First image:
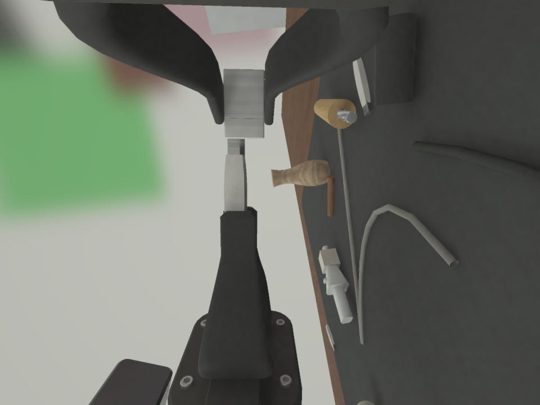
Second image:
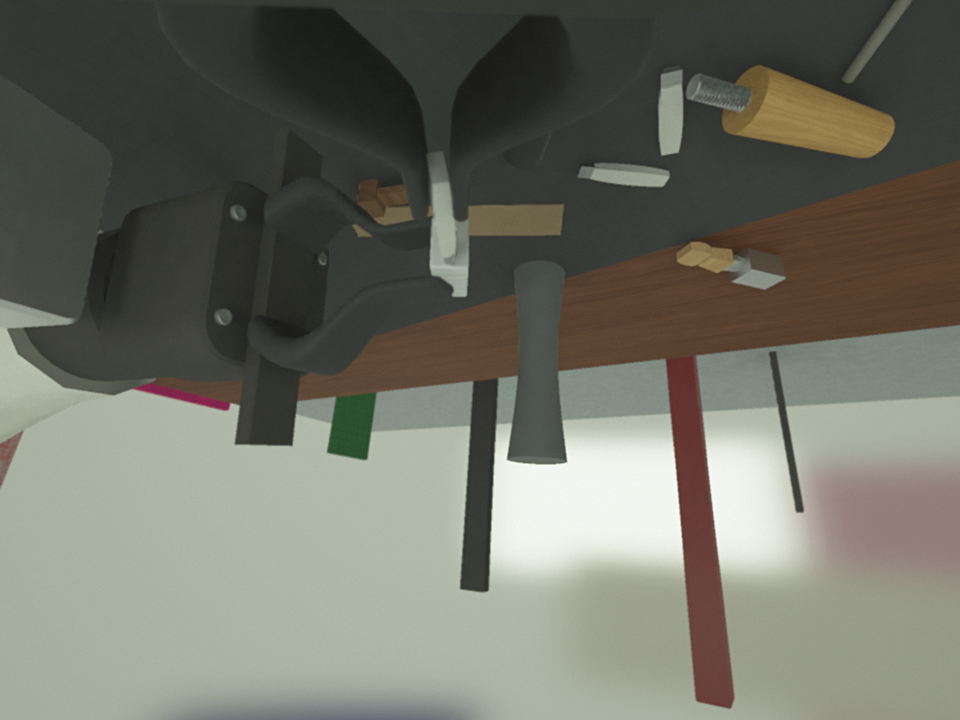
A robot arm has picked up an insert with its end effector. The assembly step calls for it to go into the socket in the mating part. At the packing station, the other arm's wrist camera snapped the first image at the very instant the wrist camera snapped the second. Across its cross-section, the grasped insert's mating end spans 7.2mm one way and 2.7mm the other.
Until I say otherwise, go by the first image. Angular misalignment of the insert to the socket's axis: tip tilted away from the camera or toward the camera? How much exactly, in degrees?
Away, 1 deg
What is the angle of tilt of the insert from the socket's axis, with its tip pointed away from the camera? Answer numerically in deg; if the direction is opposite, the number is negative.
1
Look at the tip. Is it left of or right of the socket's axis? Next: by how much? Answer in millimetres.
Left, 3.9 mm
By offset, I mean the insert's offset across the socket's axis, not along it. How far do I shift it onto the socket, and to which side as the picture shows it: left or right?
3.9 mm to the right
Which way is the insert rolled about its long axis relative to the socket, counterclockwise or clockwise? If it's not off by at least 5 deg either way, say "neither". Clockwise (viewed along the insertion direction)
Counterclockwise
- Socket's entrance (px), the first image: x=245, y=138
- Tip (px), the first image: x=235, y=138
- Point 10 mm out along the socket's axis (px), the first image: x=245, y=164
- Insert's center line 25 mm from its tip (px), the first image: x=235, y=201
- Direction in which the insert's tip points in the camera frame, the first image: [0.01, -0.98, -0.18]
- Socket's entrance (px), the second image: x=449, y=242
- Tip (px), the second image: x=447, y=254
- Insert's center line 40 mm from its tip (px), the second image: x=437, y=168
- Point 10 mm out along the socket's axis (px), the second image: x=449, y=224
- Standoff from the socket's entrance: 0.2 mm
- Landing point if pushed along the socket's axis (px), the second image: x=447, y=255
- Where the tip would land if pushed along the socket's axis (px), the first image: x=235, y=138
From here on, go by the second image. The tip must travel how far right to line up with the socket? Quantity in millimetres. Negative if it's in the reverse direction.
0.8
